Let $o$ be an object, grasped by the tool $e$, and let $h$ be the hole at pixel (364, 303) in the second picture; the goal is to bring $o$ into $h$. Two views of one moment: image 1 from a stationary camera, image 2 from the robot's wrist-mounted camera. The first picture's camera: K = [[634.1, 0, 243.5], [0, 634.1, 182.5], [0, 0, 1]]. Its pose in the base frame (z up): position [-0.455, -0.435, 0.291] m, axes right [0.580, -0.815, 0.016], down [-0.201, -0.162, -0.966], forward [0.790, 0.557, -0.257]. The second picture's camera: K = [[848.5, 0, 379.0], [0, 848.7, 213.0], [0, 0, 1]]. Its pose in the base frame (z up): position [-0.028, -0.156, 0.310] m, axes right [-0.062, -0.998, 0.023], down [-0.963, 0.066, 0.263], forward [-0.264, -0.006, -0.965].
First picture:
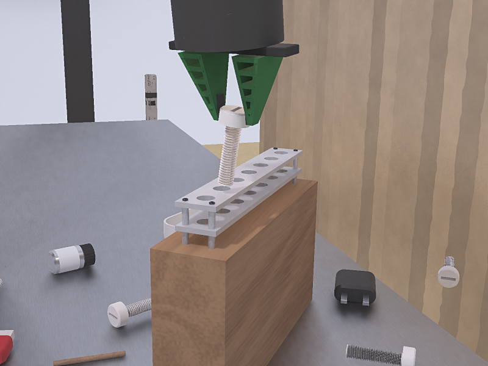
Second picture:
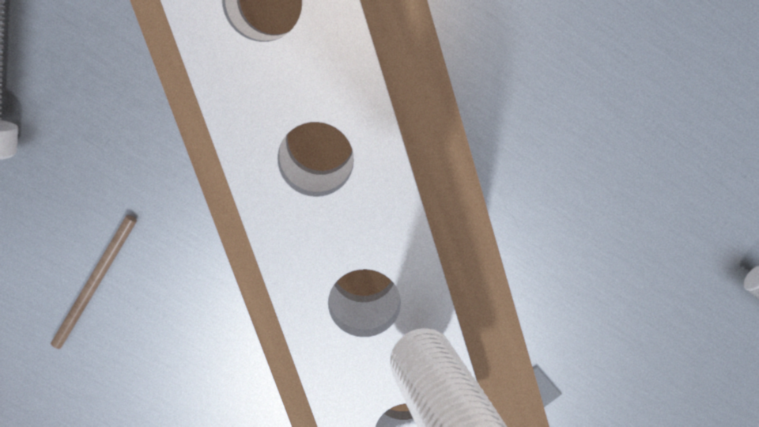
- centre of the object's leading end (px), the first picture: (225,183)
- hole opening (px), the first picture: (221,188)
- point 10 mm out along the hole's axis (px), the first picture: (221,175)
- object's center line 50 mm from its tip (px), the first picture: (234,118)
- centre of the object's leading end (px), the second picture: (420,357)
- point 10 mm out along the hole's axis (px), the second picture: (364,324)
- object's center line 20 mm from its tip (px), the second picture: (451,411)
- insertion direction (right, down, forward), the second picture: [-0.02, -0.26, 0.96]
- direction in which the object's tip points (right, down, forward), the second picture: [-0.20, -0.26, 0.94]
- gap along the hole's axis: 7.3 mm
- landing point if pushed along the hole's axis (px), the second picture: (418,341)
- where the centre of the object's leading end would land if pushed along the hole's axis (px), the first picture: (225,192)
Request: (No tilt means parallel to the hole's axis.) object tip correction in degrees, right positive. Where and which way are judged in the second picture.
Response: 10
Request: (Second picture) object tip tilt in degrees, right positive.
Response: -10
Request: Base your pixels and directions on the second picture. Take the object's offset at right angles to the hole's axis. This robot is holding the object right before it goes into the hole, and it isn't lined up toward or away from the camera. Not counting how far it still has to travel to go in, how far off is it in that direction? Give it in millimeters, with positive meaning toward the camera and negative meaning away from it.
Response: -8.5 mm
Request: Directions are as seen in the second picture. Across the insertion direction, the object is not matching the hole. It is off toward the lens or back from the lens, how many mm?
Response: Back from the lens, 8.5 mm.
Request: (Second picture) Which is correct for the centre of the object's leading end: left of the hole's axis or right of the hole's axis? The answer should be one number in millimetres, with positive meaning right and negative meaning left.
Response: +9.3
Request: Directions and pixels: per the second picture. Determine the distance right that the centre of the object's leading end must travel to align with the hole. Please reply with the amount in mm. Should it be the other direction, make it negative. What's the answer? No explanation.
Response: -9.3
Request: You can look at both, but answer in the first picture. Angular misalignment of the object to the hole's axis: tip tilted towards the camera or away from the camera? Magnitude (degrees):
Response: away, 7°
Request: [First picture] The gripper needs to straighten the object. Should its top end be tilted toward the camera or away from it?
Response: away
